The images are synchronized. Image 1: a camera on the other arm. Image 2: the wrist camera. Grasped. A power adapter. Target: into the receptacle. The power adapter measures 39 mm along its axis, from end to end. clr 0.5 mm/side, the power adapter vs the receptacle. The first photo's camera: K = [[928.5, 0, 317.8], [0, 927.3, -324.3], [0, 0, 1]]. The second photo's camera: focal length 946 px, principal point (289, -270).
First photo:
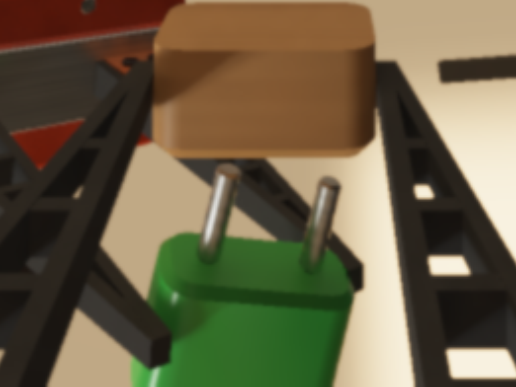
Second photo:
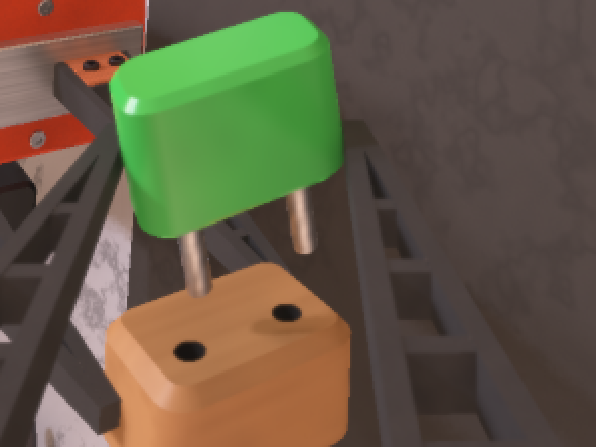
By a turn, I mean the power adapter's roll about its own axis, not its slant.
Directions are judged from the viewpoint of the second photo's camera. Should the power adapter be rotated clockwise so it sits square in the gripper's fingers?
Yes
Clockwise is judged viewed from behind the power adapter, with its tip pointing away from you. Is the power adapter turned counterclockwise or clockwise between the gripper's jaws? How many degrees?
Counterclockwise, 21°
